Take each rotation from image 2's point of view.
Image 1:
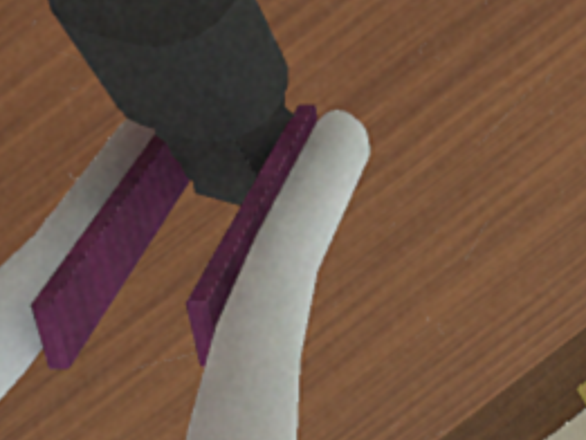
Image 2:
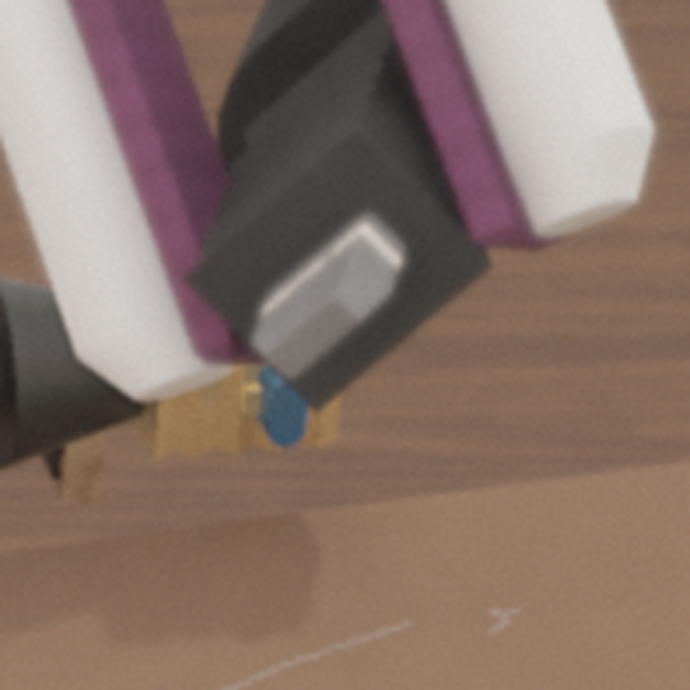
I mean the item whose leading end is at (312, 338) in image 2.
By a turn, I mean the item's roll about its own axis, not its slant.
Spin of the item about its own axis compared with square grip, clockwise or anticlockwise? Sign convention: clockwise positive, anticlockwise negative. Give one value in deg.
-17
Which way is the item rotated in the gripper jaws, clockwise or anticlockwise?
Anticlockwise
